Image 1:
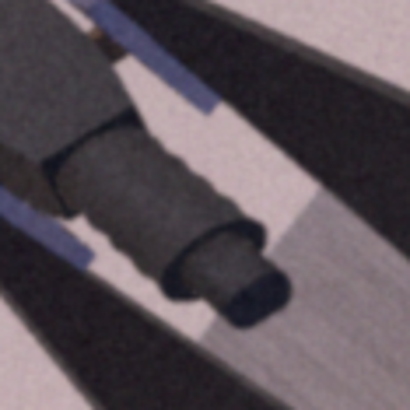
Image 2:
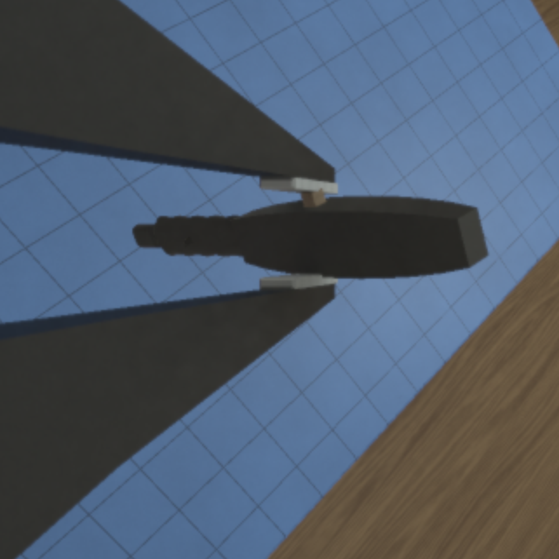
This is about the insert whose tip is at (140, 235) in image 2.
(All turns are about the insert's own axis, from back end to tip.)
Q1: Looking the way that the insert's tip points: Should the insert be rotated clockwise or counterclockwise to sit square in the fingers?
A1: clockwise

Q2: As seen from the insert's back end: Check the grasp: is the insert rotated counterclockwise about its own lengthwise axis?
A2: yes

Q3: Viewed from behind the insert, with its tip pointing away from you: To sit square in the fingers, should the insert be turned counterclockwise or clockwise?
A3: clockwise

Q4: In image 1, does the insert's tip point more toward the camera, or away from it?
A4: toward

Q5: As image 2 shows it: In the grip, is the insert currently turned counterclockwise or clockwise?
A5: counterclockwise
